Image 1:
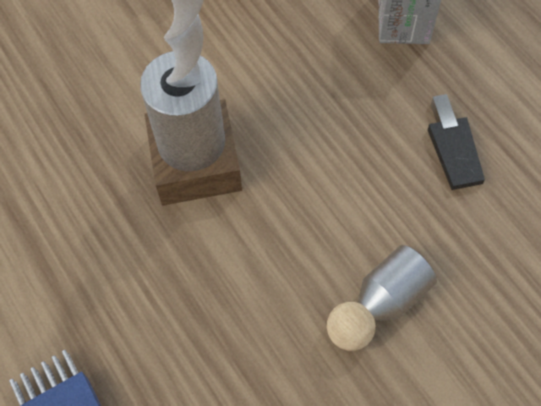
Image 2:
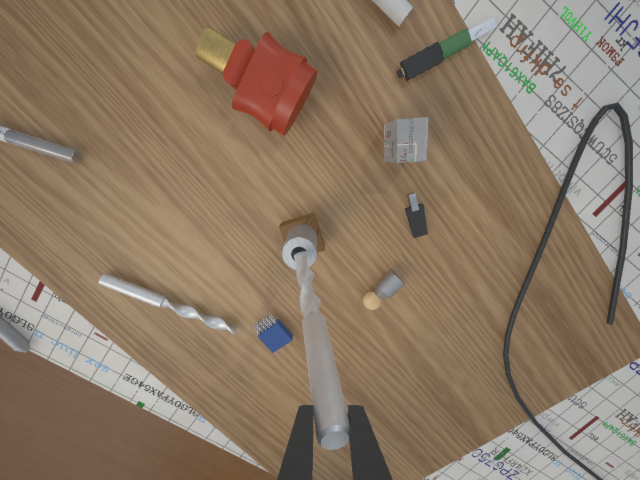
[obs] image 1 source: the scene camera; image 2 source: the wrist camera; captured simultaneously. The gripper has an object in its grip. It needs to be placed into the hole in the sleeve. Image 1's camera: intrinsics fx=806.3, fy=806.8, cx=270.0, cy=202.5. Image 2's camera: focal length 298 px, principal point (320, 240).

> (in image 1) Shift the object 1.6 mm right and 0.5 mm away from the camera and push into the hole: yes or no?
No. That move goes the wrong way. Tilt the object's back end 5° left and 10° away from the camera, pivoting on its leading end. Shift the object 1.6 mm left and 0.5 mm away from the camera. Then push it straight in.
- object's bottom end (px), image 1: (183, 79)
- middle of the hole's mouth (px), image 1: (178, 81)
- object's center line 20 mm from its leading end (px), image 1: (183, 47)
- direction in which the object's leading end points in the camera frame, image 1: [-0.10, 0.29, 0.95]
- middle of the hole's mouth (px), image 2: (299, 254)
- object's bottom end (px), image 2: (301, 254)
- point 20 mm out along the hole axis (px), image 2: (297, 266)
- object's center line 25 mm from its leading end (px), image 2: (305, 275)
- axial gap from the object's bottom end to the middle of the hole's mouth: 1.0 mm
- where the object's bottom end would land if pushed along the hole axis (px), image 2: (301, 254)
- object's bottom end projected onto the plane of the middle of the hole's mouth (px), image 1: (184, 81)
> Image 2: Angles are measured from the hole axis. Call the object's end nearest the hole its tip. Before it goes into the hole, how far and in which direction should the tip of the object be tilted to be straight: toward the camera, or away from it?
6° away from the camera
